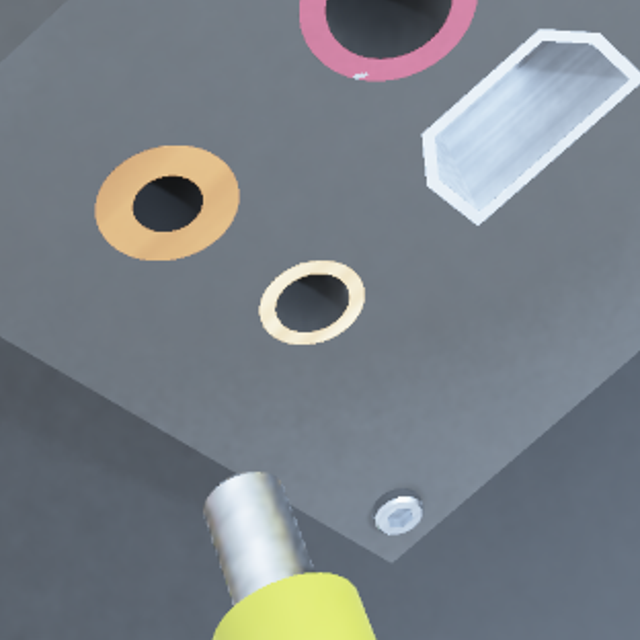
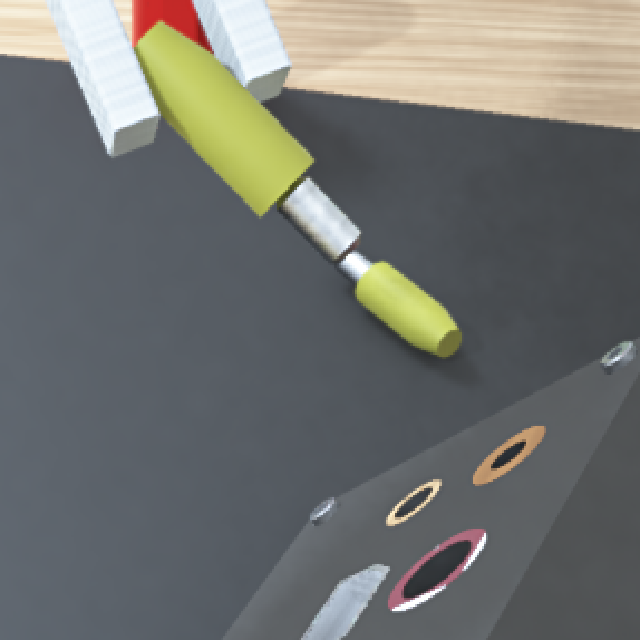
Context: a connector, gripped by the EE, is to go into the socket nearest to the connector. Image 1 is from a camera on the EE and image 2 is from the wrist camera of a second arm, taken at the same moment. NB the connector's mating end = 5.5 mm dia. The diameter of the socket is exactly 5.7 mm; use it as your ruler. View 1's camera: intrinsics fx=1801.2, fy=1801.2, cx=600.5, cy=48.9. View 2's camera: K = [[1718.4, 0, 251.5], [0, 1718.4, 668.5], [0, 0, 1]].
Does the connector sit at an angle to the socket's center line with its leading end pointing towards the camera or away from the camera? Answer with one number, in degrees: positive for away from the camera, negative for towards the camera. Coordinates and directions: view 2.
-5.1
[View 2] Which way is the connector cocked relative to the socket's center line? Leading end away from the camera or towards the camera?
Towards
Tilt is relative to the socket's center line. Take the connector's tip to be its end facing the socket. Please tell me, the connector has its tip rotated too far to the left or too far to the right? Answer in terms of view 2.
Too far to the right.
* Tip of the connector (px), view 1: (240, 491)
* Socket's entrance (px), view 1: (168, 203)
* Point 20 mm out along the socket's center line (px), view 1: (208, 362)
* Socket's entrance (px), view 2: (508, 455)
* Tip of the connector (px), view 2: (350, 253)
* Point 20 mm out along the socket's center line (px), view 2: (415, 335)
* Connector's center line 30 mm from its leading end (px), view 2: (176, 74)
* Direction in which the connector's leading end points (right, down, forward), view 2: [0.71, 0.68, 0.17]
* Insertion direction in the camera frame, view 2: [0.63, 0.72, 0.28]
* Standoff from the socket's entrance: 33.3 mm
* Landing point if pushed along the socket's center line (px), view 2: (508, 455)
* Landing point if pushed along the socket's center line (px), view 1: (168, 204)
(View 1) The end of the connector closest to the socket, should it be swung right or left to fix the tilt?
It should be swung right.
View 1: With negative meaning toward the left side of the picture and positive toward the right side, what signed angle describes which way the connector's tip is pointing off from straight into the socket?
-4.1°
